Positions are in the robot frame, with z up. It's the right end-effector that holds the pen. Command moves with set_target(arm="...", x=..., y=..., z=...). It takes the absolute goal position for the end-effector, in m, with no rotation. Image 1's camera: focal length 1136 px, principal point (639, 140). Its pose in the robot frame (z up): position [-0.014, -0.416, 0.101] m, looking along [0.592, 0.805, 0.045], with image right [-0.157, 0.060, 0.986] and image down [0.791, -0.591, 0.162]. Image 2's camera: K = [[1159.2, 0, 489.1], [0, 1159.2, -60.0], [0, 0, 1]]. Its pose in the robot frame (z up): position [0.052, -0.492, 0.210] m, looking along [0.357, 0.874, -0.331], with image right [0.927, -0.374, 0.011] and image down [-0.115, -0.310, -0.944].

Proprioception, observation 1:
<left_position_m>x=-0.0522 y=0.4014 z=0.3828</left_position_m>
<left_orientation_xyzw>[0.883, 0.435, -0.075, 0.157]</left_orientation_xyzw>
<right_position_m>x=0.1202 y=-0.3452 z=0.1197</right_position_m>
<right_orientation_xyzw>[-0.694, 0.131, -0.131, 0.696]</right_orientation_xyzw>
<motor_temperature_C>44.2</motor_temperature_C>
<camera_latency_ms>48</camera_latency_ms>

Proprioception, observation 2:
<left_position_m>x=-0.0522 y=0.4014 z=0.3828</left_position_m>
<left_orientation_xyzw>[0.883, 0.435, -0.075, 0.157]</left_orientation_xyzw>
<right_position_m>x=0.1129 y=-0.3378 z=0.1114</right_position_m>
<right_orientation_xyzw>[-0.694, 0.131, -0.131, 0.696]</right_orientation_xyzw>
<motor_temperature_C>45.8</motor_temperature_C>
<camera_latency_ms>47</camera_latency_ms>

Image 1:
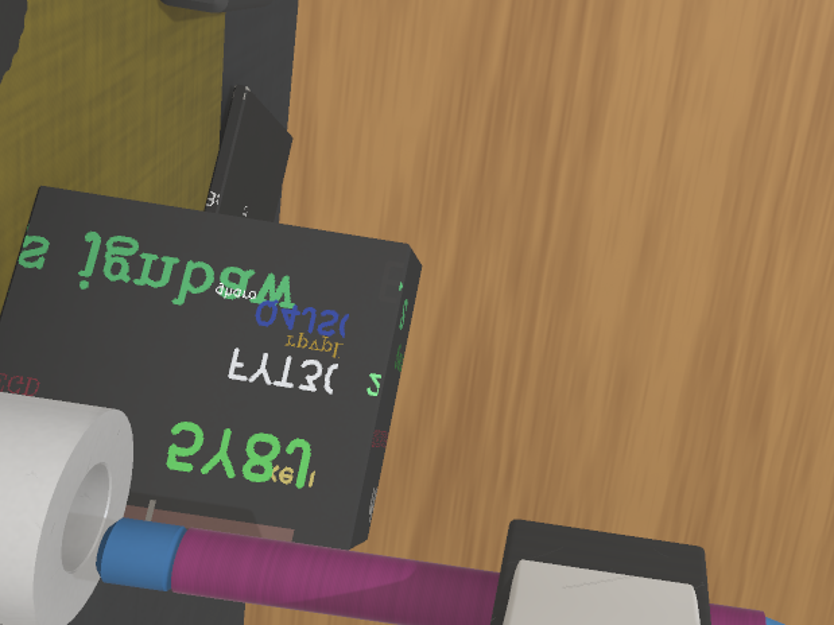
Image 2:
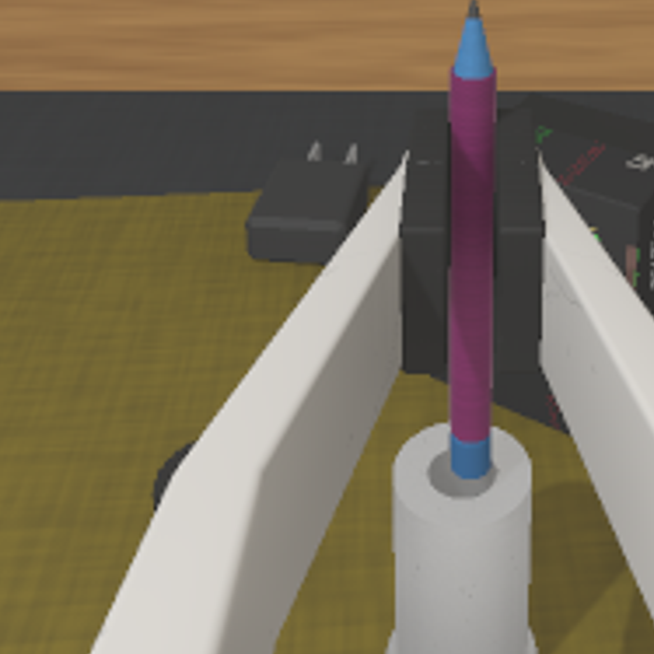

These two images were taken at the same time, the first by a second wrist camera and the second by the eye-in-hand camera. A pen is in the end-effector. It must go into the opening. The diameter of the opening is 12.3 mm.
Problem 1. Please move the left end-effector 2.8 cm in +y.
set_target(arm="left", x=-0.0522, y=0.4294, z=0.3828)
